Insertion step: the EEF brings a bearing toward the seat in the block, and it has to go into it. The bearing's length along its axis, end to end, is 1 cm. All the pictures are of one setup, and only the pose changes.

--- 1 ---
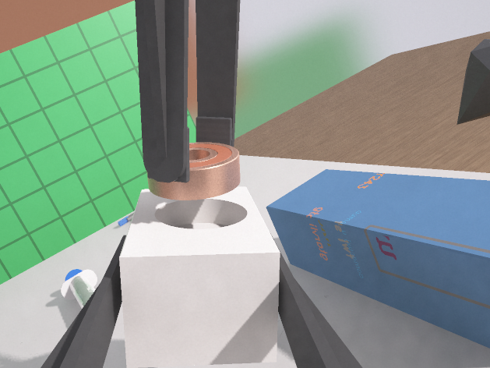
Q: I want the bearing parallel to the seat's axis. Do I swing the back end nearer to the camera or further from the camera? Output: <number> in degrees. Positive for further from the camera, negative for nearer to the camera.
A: 5

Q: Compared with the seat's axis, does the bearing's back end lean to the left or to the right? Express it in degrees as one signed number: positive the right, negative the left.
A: -3

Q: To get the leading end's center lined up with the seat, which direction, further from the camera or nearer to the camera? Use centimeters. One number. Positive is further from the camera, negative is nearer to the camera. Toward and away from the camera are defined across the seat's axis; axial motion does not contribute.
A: -0.13
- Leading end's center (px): x=194, y=182
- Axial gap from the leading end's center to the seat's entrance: 1.09 cm

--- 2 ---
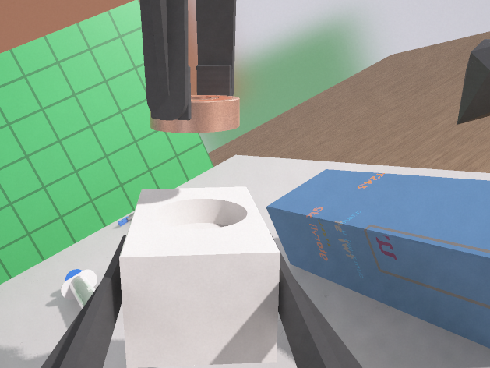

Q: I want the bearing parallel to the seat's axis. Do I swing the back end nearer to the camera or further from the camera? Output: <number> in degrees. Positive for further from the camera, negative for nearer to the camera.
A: 0

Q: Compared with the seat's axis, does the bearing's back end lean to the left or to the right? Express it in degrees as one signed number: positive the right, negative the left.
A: 0

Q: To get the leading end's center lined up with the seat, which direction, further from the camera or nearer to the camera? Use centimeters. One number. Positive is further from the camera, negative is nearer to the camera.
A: -1.17
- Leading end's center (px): x=194, y=126
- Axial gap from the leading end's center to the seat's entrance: 2.94 cm

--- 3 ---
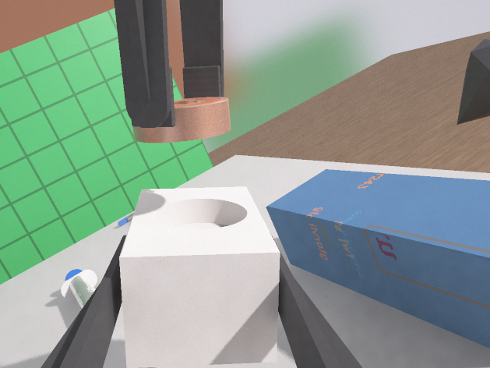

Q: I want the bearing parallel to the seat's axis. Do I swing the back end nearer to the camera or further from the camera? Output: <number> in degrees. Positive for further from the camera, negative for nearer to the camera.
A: 0

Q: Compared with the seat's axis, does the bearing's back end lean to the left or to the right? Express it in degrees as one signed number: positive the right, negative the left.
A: -5

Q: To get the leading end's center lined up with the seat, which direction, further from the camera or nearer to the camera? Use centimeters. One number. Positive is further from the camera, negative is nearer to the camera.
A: 0.22
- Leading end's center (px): x=182, y=133
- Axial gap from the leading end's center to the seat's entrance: 2.90 cm

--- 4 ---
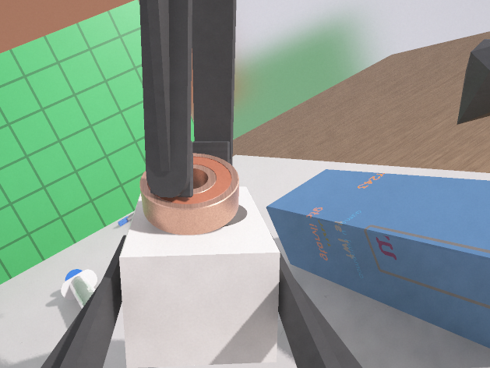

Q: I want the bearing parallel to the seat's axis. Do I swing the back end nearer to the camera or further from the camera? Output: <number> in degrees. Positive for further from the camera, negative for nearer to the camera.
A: 20

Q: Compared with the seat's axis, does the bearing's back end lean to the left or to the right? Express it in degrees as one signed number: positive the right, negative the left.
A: -2

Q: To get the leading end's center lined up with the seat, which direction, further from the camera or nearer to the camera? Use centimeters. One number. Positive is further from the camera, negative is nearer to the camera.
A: 0.65
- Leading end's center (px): x=190, y=203
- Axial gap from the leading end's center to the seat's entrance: 0.56 cm

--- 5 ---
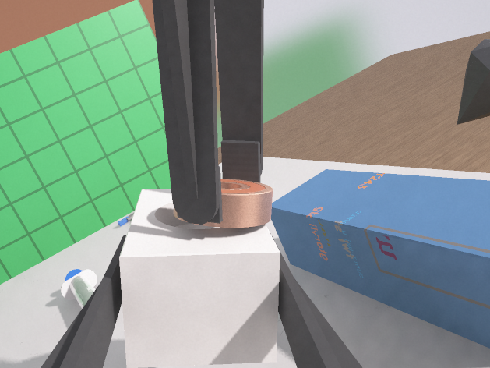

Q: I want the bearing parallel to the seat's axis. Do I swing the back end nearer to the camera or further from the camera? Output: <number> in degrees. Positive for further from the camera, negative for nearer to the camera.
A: -6

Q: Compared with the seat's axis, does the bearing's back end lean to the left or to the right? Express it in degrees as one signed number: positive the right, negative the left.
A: 3

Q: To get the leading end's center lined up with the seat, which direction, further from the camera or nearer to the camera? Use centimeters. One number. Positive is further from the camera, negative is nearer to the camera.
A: 0.96
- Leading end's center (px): x=221, y=215
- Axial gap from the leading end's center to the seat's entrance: 0.22 cm

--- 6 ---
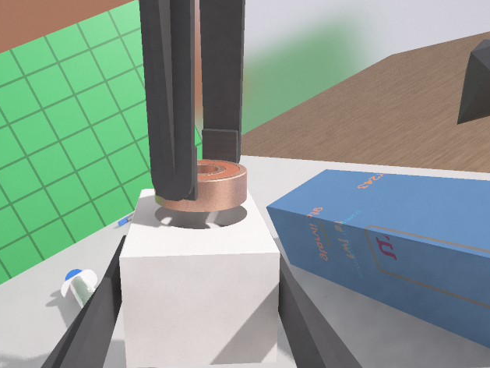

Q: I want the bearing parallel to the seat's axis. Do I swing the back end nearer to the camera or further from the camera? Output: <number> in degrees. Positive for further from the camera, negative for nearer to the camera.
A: 0

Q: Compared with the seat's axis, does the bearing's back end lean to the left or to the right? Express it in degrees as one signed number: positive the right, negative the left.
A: 0

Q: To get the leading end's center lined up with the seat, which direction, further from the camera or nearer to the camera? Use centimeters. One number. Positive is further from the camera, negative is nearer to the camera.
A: 0.00
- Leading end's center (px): x=200, y=197
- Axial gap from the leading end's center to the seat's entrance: 0.57 cm

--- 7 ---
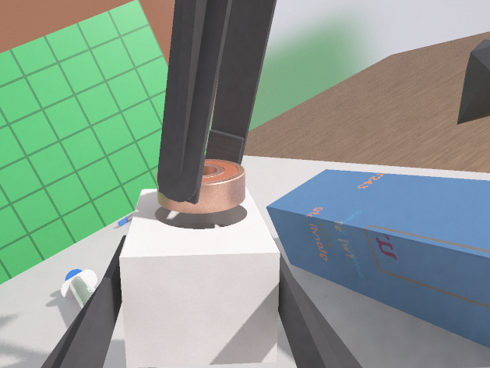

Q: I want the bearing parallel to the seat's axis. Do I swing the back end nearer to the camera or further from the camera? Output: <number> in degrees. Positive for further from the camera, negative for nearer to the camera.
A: 3

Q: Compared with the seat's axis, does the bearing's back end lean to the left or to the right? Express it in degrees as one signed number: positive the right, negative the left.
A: -1

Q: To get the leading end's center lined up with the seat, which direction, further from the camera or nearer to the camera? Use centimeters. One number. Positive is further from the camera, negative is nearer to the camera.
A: -0.70
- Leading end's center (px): x=201, y=196
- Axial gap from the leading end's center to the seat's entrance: 0.37 cm

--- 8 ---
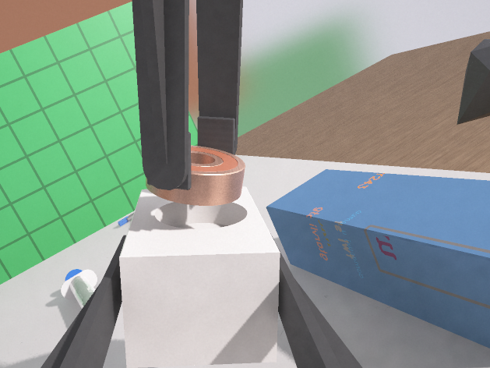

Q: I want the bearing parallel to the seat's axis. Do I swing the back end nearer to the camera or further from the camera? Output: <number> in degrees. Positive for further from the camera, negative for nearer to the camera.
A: 5

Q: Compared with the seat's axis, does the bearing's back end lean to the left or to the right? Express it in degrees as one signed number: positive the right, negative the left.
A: 7

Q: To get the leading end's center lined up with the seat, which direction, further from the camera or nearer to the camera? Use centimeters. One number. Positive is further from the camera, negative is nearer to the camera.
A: 0.55
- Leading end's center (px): x=193, y=186
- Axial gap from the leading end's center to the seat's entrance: 1.11 cm
